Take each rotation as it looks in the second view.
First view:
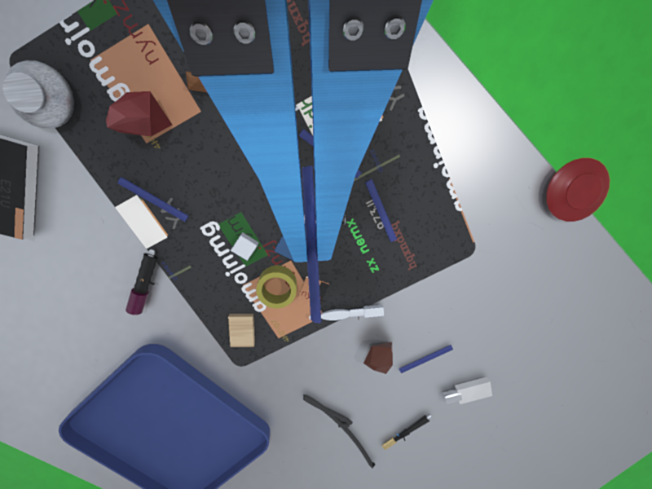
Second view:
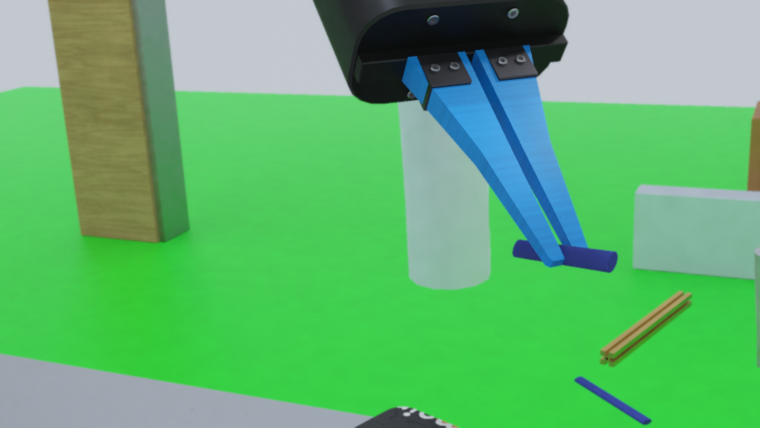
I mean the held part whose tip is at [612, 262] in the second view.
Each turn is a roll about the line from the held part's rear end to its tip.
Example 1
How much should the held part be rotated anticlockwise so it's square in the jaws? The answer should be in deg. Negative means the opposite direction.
29

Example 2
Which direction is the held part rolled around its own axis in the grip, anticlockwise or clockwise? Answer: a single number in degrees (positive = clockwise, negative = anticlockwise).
29
